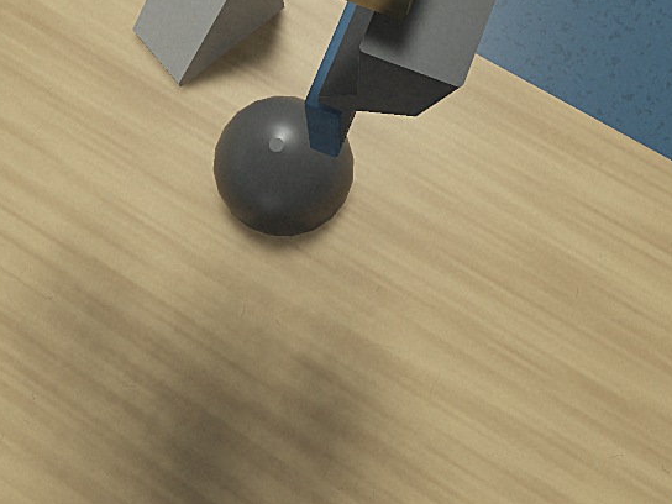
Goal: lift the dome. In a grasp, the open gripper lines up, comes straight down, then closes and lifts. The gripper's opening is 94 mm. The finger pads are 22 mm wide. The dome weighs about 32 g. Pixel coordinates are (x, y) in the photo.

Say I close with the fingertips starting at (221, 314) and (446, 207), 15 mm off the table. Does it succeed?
No.
